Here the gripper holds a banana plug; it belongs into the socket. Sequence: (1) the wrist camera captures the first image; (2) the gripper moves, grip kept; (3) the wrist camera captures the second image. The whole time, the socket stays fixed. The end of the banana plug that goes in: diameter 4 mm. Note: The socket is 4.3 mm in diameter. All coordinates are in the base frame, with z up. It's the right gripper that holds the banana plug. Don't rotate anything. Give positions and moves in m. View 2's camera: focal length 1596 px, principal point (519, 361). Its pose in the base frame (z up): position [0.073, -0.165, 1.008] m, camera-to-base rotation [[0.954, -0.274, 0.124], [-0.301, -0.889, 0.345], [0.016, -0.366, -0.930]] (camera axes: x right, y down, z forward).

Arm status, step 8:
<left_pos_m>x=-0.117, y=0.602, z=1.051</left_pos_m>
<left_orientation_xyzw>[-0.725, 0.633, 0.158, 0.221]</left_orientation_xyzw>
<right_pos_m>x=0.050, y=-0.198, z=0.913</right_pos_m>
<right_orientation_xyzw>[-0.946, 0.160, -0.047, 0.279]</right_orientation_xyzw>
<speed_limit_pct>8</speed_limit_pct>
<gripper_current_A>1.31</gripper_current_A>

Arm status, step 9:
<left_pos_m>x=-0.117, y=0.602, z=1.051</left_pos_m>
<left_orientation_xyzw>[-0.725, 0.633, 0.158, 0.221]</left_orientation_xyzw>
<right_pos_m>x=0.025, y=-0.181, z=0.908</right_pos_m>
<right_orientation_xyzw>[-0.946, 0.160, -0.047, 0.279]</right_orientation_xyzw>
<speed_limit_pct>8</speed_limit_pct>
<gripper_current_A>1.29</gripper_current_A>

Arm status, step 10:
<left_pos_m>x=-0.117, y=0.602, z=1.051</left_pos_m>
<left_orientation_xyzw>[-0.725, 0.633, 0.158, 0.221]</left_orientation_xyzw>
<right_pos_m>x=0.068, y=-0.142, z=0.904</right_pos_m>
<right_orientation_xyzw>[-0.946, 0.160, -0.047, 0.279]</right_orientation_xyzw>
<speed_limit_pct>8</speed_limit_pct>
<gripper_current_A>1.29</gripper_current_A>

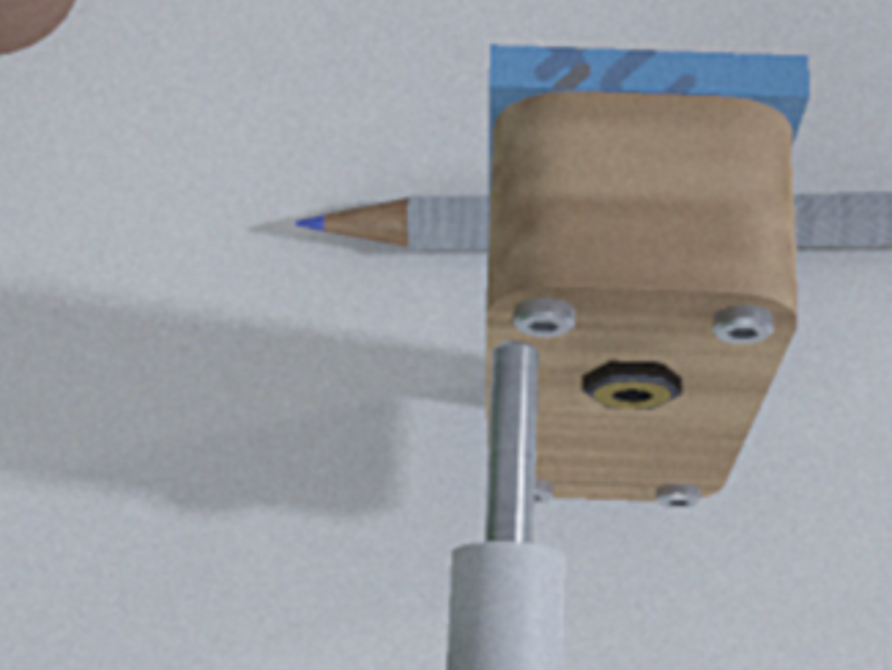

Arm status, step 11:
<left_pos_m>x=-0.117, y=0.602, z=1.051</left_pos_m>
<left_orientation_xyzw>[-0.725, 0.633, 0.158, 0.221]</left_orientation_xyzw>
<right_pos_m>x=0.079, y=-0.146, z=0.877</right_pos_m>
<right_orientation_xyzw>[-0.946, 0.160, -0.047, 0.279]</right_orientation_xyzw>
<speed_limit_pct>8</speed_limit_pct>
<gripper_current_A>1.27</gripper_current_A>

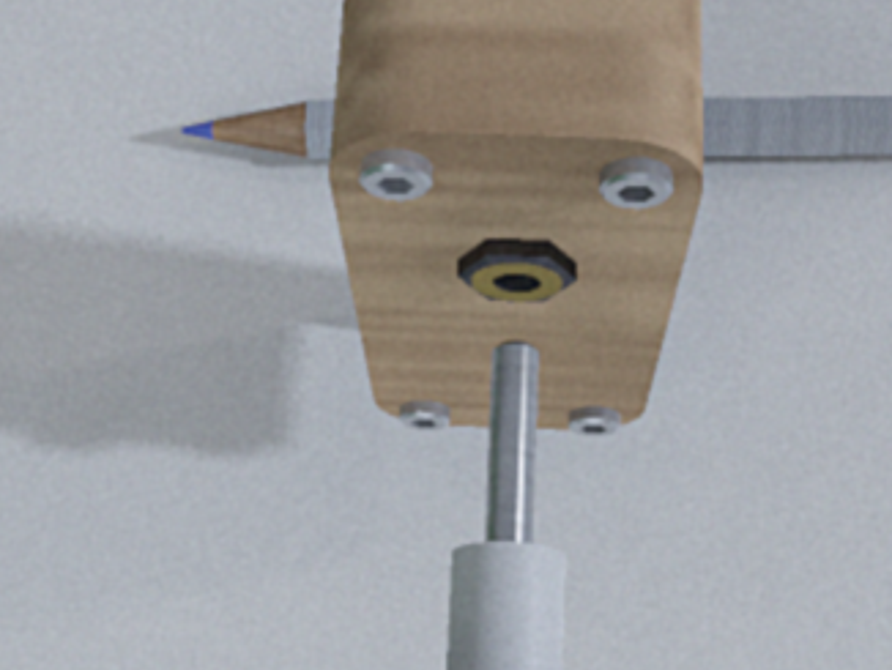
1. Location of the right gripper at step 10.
x=0.068, y=-0.142, z=0.904

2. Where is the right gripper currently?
x=0.079, y=-0.146, z=0.877
